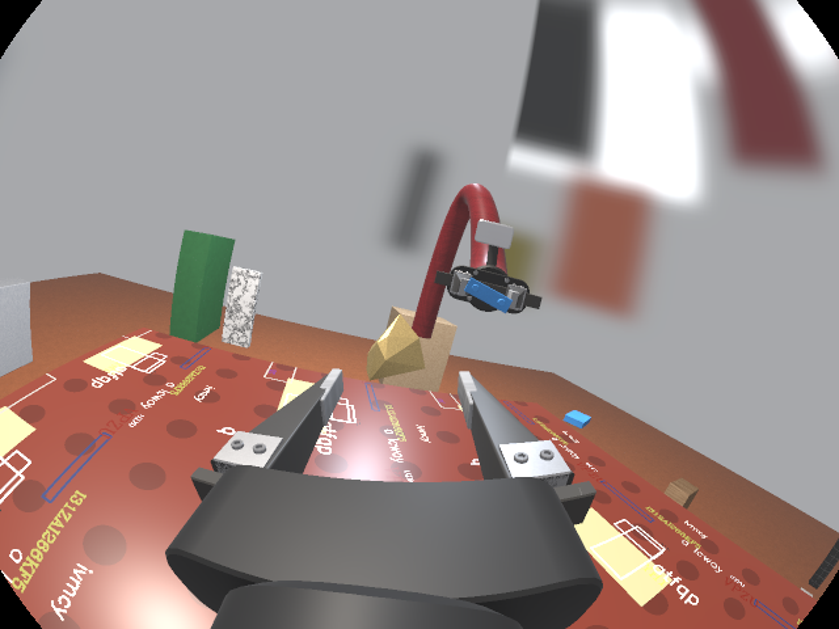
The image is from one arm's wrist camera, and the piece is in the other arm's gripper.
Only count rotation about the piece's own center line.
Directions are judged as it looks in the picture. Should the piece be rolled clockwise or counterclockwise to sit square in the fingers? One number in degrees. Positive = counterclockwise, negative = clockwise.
+14
